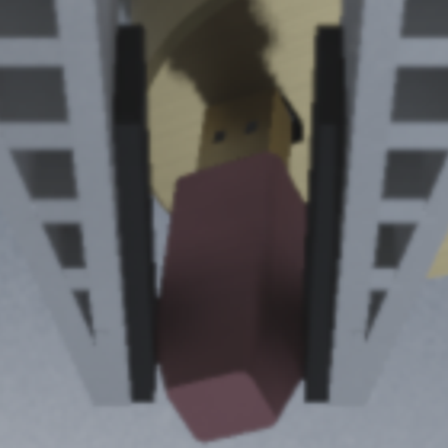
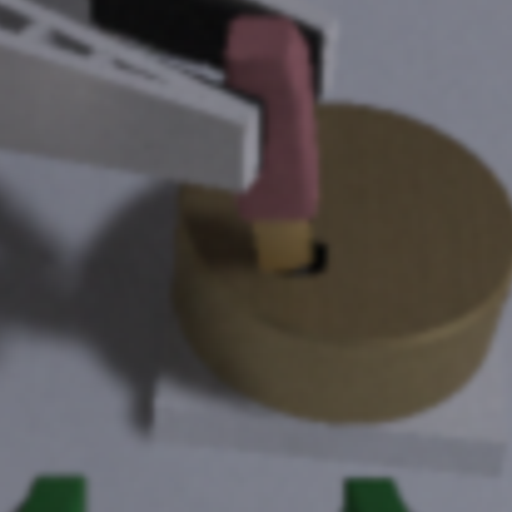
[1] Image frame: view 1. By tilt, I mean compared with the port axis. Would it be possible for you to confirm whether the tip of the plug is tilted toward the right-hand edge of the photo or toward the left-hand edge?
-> It is tilted toward the right-hand edge.
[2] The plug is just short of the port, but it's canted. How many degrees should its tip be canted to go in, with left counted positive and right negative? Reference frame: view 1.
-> +6°
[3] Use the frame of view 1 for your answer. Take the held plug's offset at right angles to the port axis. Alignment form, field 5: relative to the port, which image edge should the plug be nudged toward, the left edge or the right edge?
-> Right edge
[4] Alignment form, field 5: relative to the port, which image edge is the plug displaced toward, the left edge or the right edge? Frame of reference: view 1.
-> Left edge
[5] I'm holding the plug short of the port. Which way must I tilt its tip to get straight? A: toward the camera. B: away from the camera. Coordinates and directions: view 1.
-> A
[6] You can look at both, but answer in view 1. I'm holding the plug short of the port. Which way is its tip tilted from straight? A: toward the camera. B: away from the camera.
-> B
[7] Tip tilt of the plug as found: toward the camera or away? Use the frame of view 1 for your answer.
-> As found, the tip is tilted 9° away from the camera.
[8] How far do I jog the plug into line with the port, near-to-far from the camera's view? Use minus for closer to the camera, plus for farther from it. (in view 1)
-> +2.1 mm
